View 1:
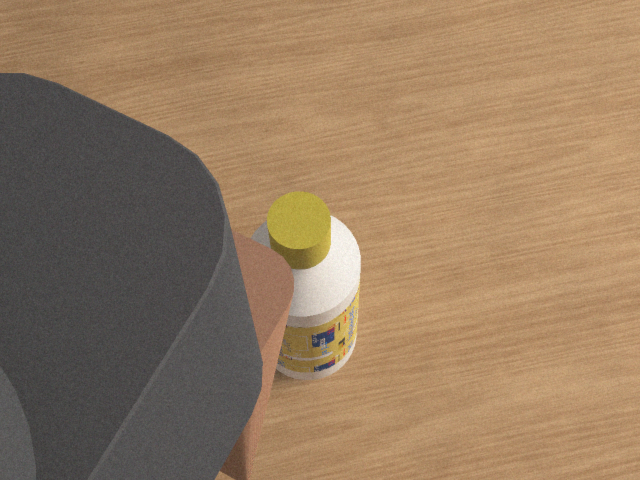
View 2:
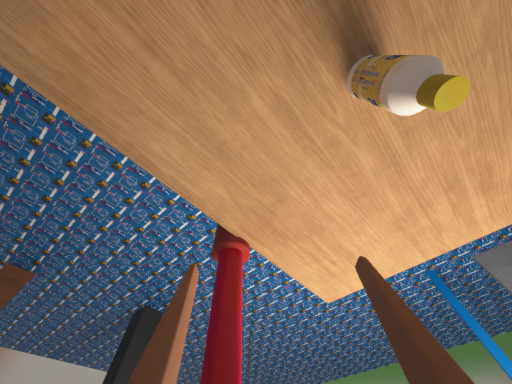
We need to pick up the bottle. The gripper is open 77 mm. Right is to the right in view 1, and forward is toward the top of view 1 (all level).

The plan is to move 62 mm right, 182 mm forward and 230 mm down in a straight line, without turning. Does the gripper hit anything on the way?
Yes.
